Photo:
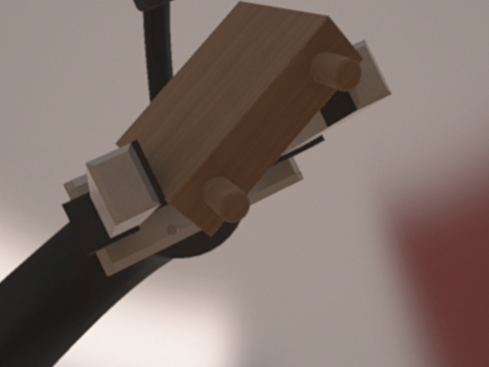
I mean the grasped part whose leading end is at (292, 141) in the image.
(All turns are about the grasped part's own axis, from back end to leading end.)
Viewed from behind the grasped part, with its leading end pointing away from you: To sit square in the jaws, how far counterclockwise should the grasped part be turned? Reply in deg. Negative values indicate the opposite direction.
26
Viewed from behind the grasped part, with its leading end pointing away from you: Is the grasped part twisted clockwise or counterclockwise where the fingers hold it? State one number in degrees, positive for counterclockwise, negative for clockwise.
-26
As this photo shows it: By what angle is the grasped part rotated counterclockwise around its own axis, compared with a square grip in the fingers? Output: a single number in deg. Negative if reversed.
26
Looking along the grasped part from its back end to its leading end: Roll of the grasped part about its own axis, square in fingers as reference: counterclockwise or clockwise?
Clockwise
